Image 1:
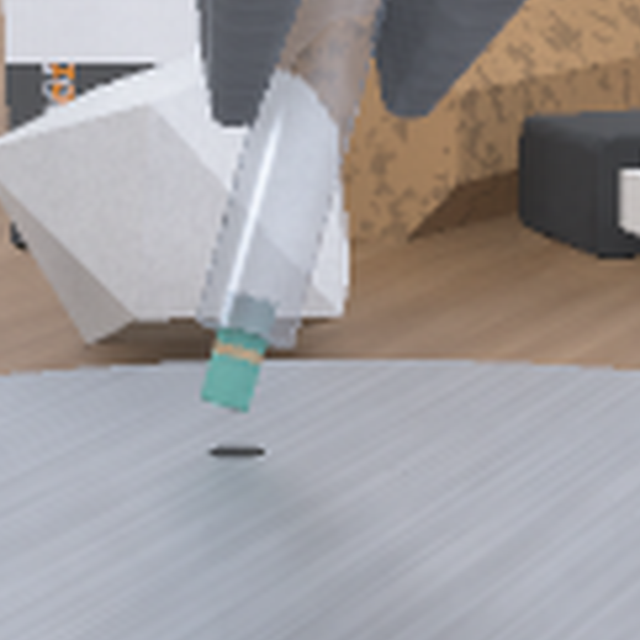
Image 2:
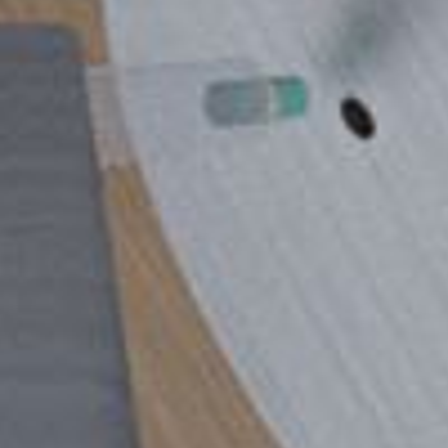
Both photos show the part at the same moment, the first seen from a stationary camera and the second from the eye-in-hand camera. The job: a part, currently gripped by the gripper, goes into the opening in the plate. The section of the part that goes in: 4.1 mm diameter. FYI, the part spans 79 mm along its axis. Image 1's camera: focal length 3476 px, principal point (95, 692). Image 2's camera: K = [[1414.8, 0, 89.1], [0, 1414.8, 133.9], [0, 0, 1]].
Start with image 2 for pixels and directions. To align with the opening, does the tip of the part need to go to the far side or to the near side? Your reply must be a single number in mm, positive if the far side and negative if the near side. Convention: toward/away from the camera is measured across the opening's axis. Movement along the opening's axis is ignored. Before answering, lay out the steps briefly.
Image 2: tip at (295, 97), opening at (357, 118)
Image 1: tip at (223, 405), opening at (236, 452)
Let g be the gap along the axis, d the offset away from image 2's camera, and s the offset downward in image 2
s ≈ -4.6 mm
In image 2 it looks 3.7 mm out along the axis: 0.83 g + 0.56 d + 0.01 s = 3.7
In image 1 it looks -1.0 mm across the axis (right is positive): -0.95 d - 0.32 s = -1.0
Solving: g = 2.8 mm, d = 2.6 mm
Answer: -2.6

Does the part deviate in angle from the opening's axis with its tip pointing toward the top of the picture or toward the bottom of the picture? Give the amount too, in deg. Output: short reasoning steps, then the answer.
Tip at (295, 97)
10 mm back along its center line: (209, 105)
If it were straight, that would be at (213, 145)
The difference has a component of 36.3 px toward the top of the picture
At about 11.25 px/mm, that's 36.3 / 11.25 = 3.2 mm
Its rear end leans asin(3.2 / 10) = 19° that way, so its tip points toward the bottom of the picture
Answer: down, 19°

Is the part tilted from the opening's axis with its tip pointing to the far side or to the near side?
far side
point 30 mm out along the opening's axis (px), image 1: (232, 75)
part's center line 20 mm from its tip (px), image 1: (289, 168)
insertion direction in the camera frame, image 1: [0.02, 0.96, 0.28]
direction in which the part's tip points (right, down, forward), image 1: [-0.26, 0.96, 0.04]
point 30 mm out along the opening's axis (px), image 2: (97, 279)
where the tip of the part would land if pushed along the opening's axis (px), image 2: (317, 84)
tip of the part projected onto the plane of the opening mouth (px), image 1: (224, 438)
